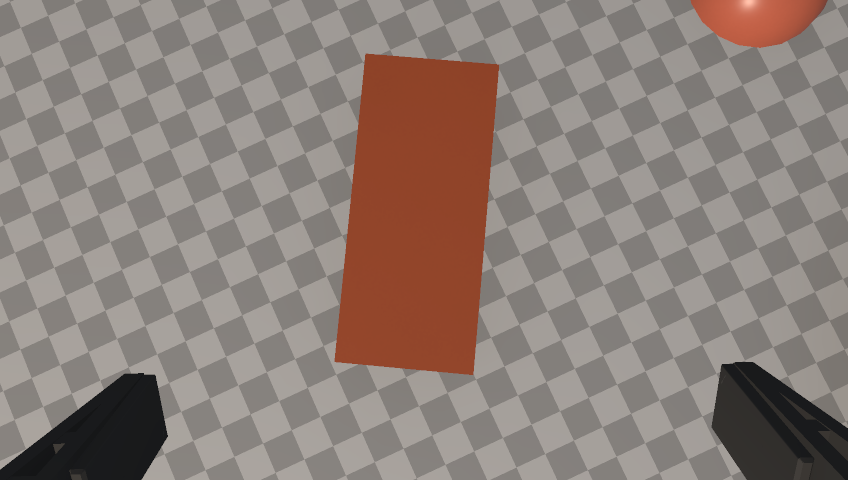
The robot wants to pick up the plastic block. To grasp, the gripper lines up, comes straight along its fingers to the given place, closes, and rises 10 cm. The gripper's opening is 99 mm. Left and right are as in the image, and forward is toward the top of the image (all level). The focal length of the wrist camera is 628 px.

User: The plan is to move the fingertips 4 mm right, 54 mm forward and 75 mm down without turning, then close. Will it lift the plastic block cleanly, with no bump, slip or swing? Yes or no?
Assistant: Yes

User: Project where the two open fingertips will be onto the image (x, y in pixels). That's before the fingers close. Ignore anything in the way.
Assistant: (287, 181) and (612, 174)

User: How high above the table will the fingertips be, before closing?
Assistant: 10 mm
